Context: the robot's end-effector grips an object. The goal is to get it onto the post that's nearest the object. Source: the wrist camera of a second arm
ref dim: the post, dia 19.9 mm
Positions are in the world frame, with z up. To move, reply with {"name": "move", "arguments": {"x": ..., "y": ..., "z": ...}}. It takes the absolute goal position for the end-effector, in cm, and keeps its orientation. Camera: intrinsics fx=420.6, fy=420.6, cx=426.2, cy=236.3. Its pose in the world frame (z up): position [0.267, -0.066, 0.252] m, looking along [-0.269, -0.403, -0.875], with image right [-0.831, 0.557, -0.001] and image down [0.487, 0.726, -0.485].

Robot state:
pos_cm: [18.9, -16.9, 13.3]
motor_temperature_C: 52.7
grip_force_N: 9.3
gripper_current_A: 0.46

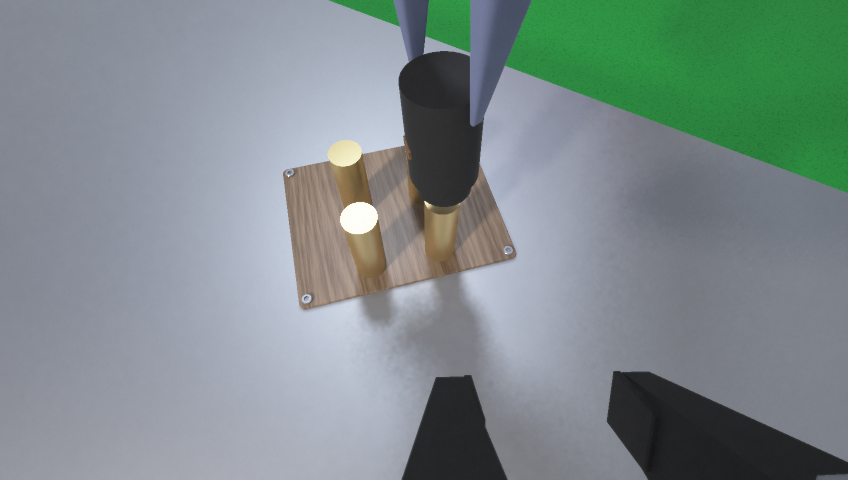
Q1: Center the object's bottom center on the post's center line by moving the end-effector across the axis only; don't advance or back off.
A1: {"name": "move", "arguments": {"x": 18.6, "y": -17.3, "z": 13.3}}

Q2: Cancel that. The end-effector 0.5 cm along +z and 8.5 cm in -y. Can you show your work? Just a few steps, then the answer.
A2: Now at [18.9, -16.9, 13.3]
Move by [0.0, -8.5, 0.5]
x: 18.9 + 0.0 = 18.9
y: -16.9 - 8.5 = -25.4
z: 13.3 + 0.5 = 13.8
Answer: {"name": "move", "arguments": {"x": 18.9, "y": -25.4, "z": 13.8}}
